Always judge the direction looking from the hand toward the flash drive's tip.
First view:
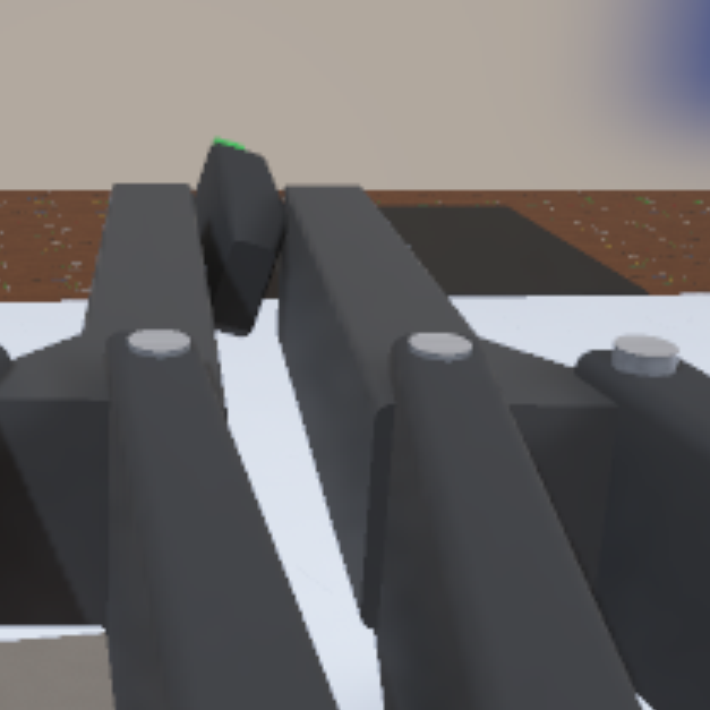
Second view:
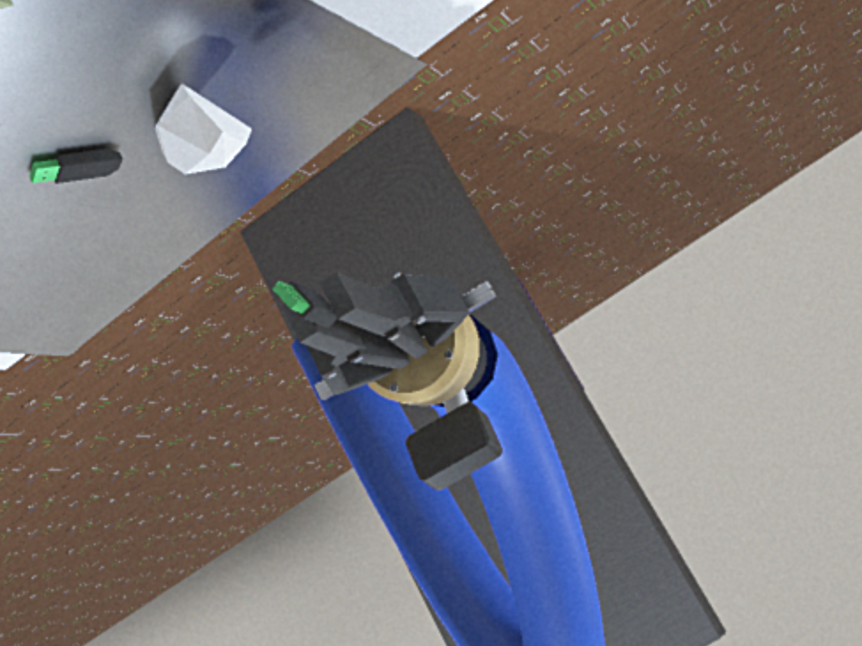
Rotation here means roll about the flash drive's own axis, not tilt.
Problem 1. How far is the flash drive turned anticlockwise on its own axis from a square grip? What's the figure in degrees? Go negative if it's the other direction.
-16
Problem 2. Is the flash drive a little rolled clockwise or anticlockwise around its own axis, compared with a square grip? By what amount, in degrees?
Clockwise, 16°
